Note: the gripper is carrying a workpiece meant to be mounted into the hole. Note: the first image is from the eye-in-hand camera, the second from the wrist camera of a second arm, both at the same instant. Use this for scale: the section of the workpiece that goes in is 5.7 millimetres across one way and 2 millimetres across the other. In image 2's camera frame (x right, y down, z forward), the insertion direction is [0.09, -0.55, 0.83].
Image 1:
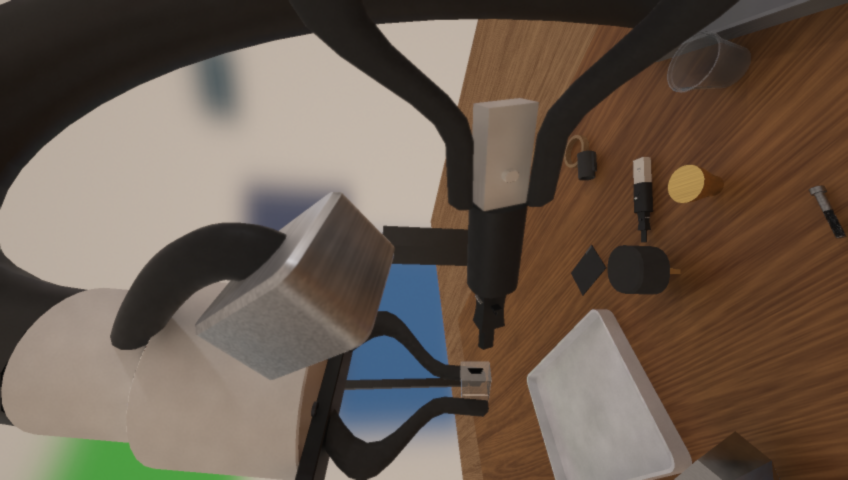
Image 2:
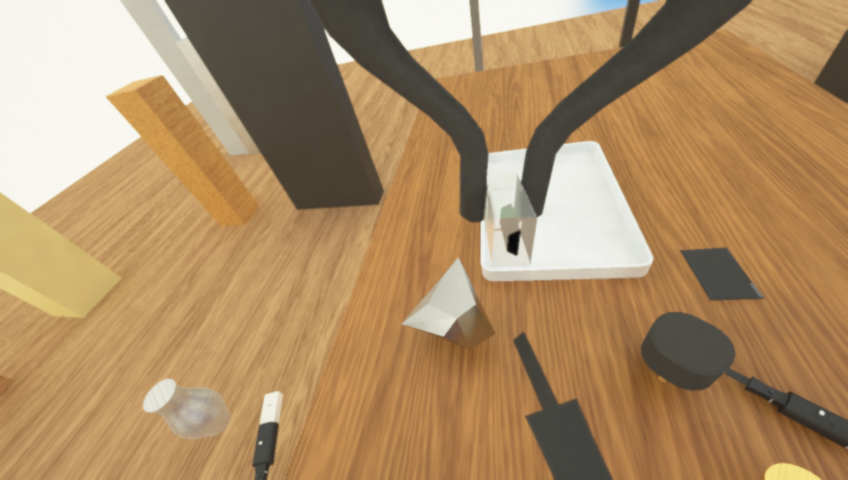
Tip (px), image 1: (486, 346)
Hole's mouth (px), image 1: (475, 370)
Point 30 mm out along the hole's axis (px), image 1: (477, 328)
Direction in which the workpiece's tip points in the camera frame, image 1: [0.06, 0.86, 0.51]
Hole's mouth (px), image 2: (513, 243)
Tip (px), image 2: (522, 344)
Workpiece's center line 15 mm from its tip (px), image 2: (574, 459)
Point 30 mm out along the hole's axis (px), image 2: (553, 384)
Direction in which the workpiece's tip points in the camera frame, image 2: [-0.11, -0.55, 0.83]
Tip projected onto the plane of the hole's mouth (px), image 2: (502, 256)
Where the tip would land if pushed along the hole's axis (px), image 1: (484, 375)
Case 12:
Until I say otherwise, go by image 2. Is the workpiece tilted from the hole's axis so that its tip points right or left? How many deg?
Left, 10°
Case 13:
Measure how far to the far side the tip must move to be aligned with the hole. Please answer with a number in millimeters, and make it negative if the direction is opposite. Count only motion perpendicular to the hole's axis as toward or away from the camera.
-2.5
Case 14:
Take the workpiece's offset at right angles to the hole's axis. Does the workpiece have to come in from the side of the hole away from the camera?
Yes
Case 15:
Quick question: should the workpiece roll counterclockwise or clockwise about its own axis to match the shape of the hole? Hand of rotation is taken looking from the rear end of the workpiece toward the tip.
Clockwise
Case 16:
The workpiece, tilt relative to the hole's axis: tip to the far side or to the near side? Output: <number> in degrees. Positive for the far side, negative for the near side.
-4
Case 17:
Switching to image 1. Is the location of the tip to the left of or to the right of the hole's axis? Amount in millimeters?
Right, 3.4 mm
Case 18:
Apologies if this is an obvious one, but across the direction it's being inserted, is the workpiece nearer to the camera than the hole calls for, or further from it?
nearer
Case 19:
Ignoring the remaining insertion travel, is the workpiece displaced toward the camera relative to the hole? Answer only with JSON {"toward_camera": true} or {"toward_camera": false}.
{"toward_camera": true}
